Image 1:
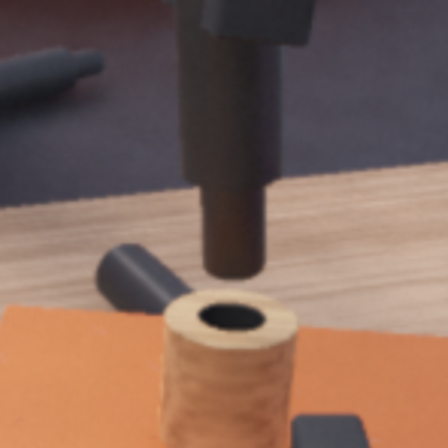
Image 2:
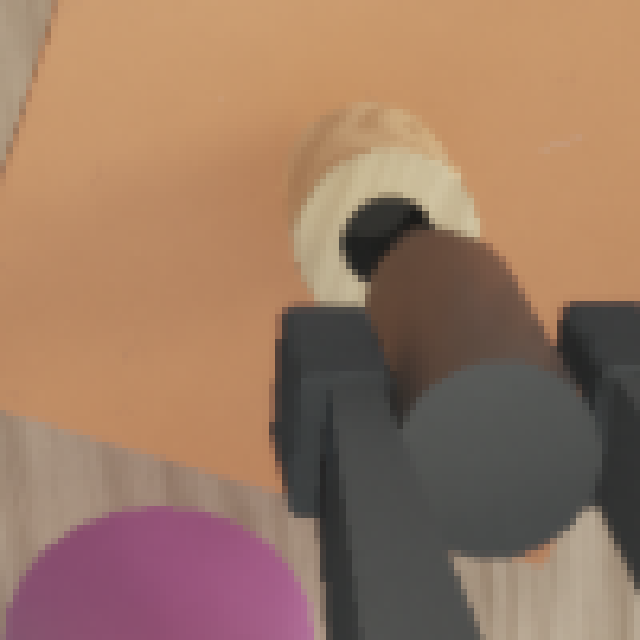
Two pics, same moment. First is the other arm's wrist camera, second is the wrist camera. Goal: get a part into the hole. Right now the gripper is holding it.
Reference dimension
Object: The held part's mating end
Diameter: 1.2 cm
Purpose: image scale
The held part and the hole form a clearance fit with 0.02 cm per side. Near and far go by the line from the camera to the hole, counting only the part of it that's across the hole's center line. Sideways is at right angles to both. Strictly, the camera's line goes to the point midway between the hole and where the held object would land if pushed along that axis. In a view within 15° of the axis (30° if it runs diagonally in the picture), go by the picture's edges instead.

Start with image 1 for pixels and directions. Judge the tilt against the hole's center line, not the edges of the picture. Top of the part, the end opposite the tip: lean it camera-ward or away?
Away

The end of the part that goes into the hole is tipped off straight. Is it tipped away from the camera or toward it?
away

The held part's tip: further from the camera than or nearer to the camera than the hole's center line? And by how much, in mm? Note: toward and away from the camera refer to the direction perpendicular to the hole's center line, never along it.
Further, 4.2 mm

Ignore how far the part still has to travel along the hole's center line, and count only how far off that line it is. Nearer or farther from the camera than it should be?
farther

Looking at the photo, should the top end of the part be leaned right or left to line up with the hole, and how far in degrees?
Right, 4.8°

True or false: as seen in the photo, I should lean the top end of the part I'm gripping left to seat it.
False
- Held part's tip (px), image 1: (234, 266)
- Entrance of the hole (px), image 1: (232, 316)
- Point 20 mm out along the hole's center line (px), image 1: (240, 218)
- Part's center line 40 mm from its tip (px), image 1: (230, 68)
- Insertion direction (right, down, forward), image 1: [-0.05, 0.91, 0.41]
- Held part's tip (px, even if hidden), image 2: (427, 270)
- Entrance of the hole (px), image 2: (388, 241)
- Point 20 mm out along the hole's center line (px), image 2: (409, 293)
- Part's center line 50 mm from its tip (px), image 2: (468, 379)
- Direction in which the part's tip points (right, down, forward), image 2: [0.15, -0.15, 0.98]
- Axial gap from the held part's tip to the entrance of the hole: 8.6 mm
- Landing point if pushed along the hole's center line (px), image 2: (418, 248)
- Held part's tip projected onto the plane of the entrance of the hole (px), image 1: (230, 307)

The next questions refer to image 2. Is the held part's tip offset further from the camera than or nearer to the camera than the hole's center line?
Further

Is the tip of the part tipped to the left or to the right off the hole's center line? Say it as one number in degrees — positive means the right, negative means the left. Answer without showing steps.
1.1
